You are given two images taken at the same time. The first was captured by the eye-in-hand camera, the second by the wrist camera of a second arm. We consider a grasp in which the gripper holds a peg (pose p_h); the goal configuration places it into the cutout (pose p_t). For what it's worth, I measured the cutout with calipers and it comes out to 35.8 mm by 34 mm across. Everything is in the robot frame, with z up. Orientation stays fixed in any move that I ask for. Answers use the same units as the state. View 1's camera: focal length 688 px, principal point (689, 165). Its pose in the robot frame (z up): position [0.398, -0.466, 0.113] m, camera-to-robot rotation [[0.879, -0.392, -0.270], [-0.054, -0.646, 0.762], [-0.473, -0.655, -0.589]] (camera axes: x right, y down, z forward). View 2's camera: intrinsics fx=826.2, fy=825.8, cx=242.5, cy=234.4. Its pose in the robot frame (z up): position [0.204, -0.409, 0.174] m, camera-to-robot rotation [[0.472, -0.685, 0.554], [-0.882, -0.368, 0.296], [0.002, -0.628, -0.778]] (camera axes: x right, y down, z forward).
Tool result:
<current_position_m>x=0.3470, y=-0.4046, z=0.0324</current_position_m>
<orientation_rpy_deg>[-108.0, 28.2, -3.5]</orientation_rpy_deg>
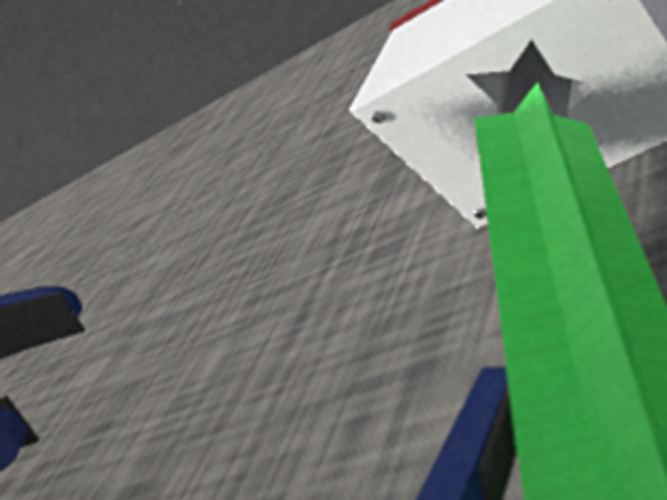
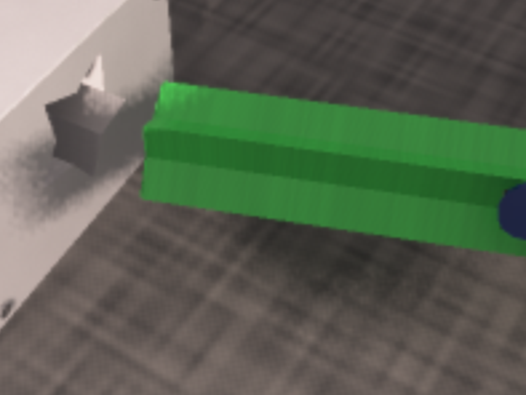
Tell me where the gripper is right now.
x=0.3470, y=-0.4046, z=0.0324

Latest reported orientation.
[-108.0, 28.2, -3.5]
